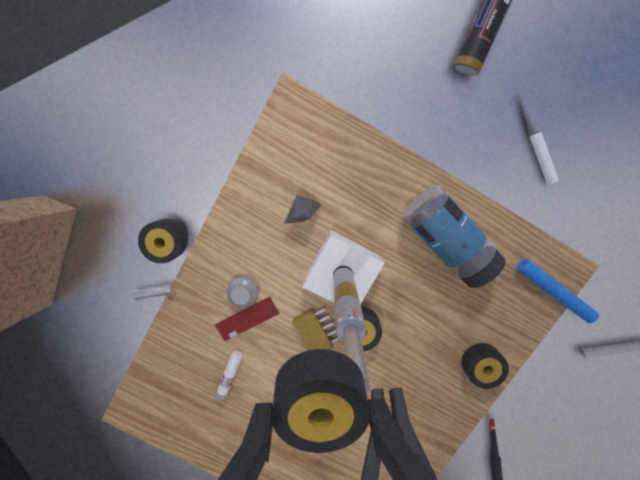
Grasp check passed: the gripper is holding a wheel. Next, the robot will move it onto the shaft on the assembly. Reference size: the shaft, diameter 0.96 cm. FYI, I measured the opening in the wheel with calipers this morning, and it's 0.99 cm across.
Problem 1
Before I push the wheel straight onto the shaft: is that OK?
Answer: Not yet. Tilt the wheel's back end 2° to the left and 11° toward the viewer, pivoting on its leading end. Shift the wheel 16.9 mm to the right and 4.8 mm away from the viewer. Then push it straight on.
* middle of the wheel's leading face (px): [319, 383]
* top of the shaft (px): [358, 387]
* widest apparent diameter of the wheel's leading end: 88 px
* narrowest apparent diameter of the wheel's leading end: 68 px
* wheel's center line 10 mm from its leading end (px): [320, 401]
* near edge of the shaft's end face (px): [358, 377]
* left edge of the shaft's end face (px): [348, 387]
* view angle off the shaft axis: 34°
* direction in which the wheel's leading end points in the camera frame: [-0.03, -0.39, 0.92]
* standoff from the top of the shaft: 3.6 mm
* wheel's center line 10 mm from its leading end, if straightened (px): [319, 398]
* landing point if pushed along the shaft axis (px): [319, 378]
